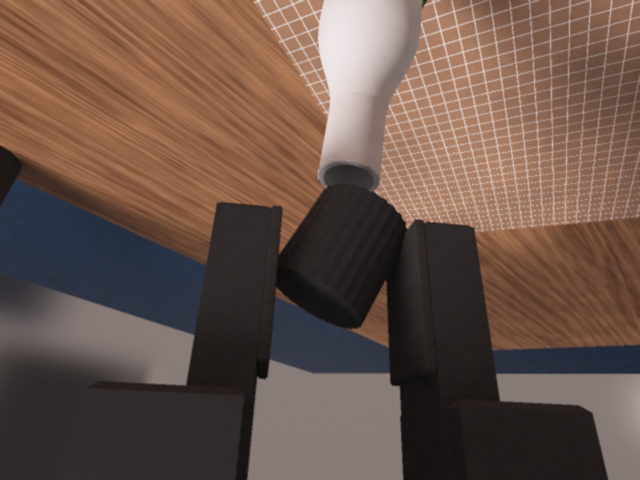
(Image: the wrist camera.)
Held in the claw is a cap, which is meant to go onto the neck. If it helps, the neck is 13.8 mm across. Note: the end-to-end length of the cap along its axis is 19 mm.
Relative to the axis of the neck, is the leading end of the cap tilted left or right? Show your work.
Leading end at (363,217)
10 mm back along its center line: (338,257)
If it were straight, that would be at (357,264)
The difference has a component of 19.7 px left
At about 5.45 px/mm, that's 19.7 / 5.45 = 3.6 mm
Its rear end leans asin(3.6 / 10) = 21° that way, so its leading end points right
Answer: Right

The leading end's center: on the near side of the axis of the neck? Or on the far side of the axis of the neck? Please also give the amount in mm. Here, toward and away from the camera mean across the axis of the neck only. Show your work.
Leading end at (363,217), neck at (348,180)
Gap along the axis ≈ 12.2 mm
Pushed straight on, it lands at (369,167)
Its miss has a component of 15.6 px to the near side
Scale that way ≈ 2.8 px/mm
Offset = 15.6 / 2.8 = 5.6 mm
Answer: Near side, 5.6 mm
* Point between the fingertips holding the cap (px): (340,235)
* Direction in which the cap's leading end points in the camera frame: [0.49, -0.76, 0.42]
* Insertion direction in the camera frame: [0.14, -0.88, 0.44]
